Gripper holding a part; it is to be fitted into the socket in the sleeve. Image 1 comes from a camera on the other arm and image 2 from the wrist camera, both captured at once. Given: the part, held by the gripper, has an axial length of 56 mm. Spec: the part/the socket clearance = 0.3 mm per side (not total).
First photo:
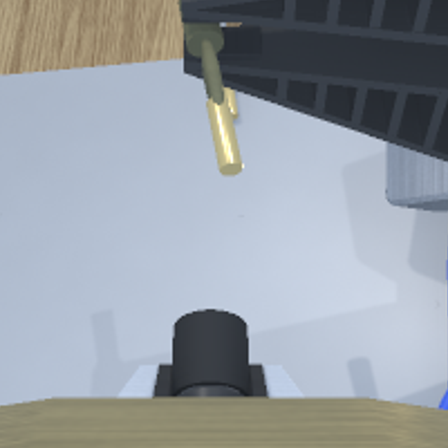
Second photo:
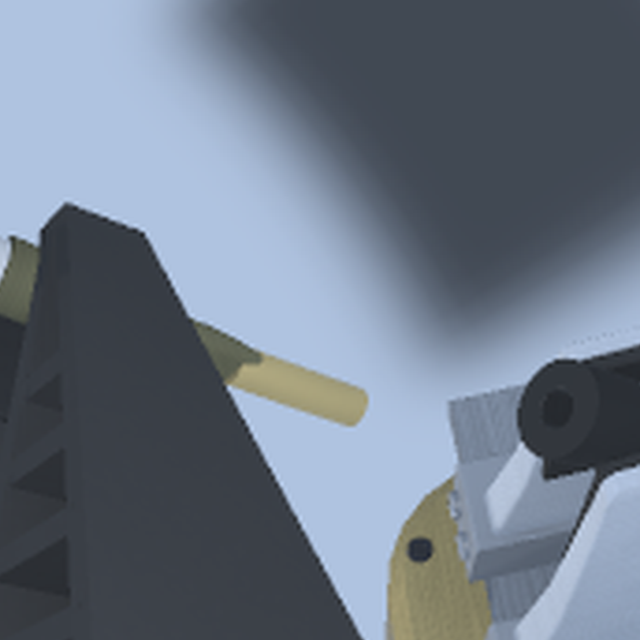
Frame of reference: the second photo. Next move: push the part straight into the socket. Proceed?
No. Tilt the part's rear end 2.6° down in the image and 11.1° towards the camera, pivoting on its tip. Move the part 5.7 mm up in the image and 1.2 mm towards the camera. Then guide it straight in.
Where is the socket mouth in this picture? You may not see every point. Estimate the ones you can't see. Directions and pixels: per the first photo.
(210, 329)
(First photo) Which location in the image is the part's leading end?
(231, 169)
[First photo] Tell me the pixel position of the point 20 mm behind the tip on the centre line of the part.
(212, 79)
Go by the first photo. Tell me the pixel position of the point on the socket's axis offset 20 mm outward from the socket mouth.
(210, 229)
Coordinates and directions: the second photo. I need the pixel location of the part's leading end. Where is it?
(356, 408)
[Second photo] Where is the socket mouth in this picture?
(556, 408)
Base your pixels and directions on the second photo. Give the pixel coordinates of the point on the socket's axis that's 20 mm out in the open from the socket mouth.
(444, 375)
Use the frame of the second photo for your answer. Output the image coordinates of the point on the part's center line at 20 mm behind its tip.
(183, 345)
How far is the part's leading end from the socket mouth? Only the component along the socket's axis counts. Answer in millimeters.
29.5 mm
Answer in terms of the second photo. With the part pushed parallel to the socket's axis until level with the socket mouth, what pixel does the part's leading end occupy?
(534, 453)
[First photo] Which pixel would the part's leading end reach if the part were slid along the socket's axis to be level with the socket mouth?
(233, 314)
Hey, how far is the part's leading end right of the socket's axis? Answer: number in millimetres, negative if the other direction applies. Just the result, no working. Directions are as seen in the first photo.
3.7
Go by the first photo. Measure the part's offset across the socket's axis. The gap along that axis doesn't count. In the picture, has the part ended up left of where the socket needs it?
No
